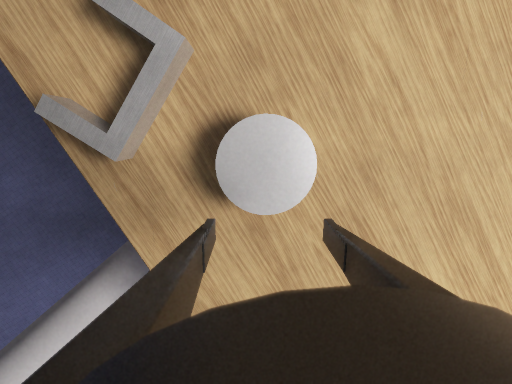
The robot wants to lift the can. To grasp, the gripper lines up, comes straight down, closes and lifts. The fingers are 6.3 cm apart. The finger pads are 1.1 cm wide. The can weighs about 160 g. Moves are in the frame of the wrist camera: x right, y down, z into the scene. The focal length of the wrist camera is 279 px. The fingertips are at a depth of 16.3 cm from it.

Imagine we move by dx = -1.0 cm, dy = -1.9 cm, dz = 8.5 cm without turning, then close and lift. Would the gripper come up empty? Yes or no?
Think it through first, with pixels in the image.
Open fingertips: (218, 195) and (288, 195)
Their height above the table: 2.4 cm
Way in: a finger hits the can at (294, 205).
Answer: Yes
